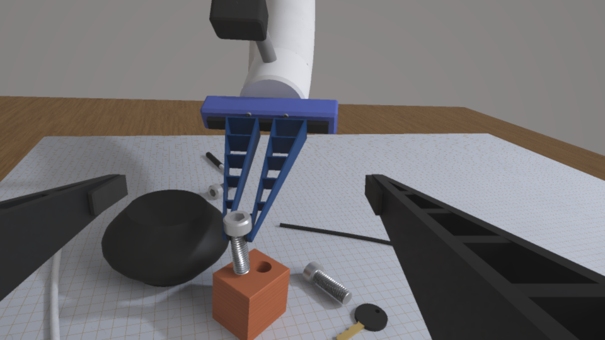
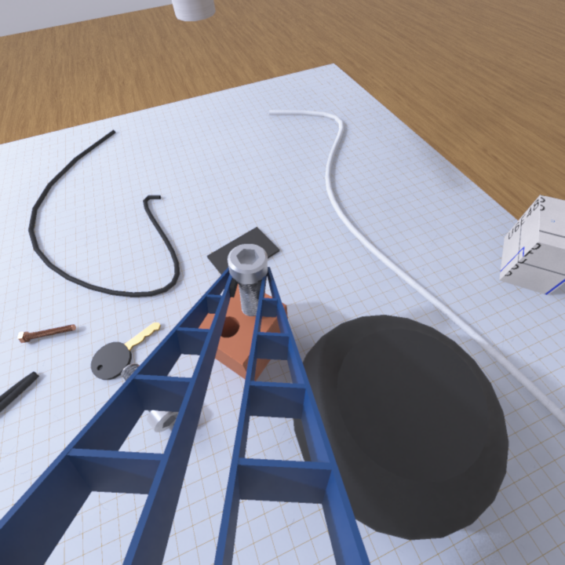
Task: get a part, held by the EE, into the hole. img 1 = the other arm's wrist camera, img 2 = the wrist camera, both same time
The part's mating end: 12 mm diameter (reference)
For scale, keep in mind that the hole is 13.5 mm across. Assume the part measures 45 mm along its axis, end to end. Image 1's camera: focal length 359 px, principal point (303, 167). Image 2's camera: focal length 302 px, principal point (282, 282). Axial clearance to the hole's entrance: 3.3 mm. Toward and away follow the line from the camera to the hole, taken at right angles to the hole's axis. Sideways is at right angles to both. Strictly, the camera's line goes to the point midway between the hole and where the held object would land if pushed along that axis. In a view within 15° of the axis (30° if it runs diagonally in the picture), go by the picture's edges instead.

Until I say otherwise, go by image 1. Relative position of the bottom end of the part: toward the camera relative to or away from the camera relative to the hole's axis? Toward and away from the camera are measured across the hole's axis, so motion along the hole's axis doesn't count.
Toward
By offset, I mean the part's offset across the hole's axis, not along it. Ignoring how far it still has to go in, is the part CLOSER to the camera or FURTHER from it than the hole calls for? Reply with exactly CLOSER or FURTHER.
CLOSER
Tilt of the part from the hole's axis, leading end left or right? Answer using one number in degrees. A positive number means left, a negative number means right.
-6
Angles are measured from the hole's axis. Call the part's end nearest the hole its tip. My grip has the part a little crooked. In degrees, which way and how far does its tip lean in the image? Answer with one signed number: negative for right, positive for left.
-6°
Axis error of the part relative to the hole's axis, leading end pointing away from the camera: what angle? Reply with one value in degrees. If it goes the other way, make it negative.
3
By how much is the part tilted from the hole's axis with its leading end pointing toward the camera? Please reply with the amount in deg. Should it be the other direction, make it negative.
-3
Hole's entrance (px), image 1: (262, 266)
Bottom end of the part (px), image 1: (241, 269)
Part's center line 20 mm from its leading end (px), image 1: (239, 247)
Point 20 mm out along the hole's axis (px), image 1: (264, 244)
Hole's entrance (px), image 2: (227, 326)
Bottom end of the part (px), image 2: (251, 308)
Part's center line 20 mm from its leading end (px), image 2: (250, 288)
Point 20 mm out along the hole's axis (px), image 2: (220, 310)
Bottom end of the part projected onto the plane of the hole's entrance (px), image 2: (252, 310)
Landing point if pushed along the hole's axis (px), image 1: (241, 273)
